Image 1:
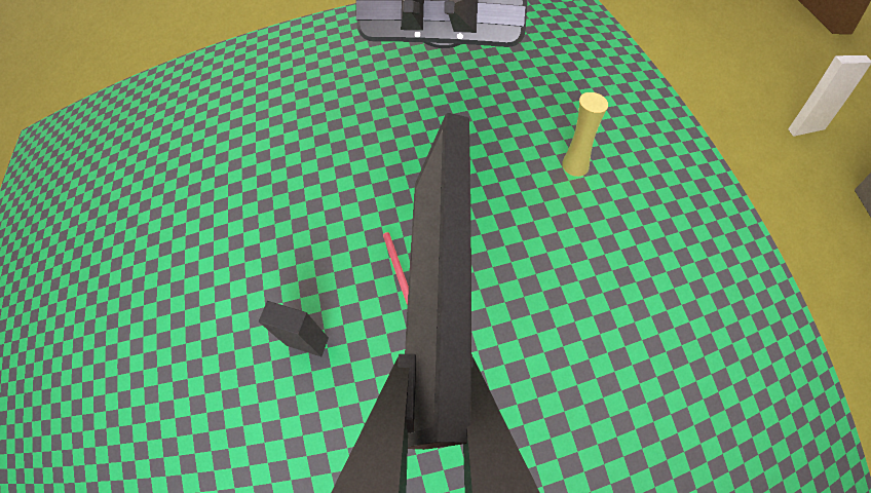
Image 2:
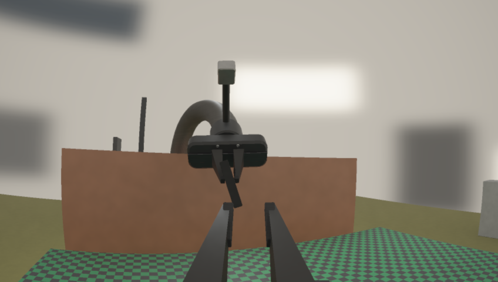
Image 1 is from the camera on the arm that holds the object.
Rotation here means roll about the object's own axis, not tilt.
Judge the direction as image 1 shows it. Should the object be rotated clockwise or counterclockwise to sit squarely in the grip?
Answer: Counterclockwise
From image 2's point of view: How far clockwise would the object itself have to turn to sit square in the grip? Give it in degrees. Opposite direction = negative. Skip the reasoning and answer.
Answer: 16
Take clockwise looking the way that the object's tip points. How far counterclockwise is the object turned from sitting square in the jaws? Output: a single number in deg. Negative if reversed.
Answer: -16
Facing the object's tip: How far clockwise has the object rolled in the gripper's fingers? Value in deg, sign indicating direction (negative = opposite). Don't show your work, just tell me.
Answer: -16
